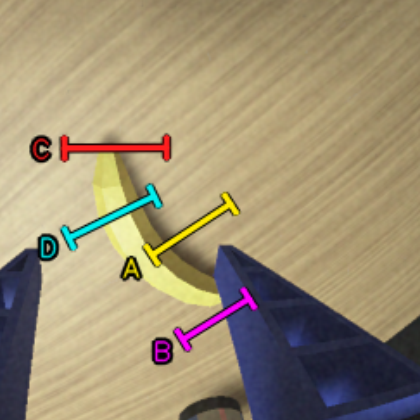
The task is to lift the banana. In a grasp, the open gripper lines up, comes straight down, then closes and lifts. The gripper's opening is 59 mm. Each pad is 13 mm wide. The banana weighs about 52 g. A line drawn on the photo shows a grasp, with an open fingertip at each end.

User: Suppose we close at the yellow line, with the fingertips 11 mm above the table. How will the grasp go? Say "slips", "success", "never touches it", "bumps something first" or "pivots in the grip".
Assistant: bumps something first
